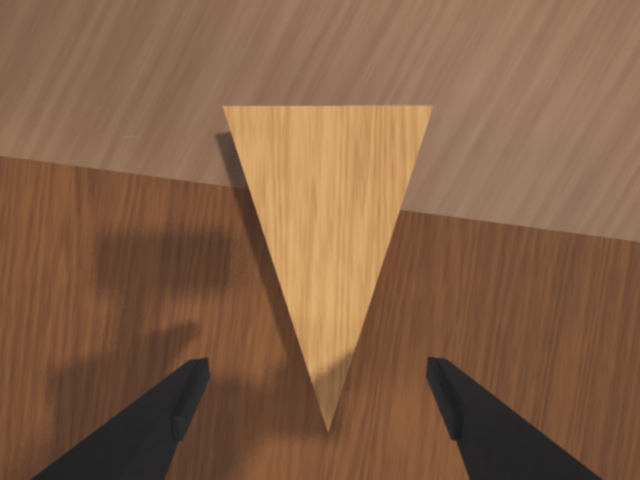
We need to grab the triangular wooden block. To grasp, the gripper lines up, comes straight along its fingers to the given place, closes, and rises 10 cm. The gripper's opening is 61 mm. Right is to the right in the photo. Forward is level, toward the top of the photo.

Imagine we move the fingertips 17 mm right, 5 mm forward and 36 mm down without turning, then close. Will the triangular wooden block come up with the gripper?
No

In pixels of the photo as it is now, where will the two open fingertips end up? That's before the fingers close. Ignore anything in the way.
[283, 320] and [447, 320]
